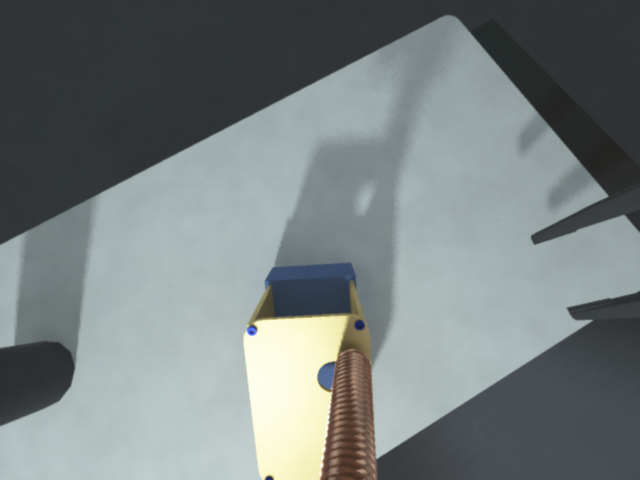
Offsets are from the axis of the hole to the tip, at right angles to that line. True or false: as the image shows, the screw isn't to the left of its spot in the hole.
True

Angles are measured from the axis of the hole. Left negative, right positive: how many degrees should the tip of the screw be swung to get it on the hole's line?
-7°

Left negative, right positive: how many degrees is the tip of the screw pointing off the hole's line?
7°

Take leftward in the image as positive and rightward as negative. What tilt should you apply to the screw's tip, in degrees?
7°

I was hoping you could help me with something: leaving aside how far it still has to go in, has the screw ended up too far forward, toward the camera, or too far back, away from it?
forward
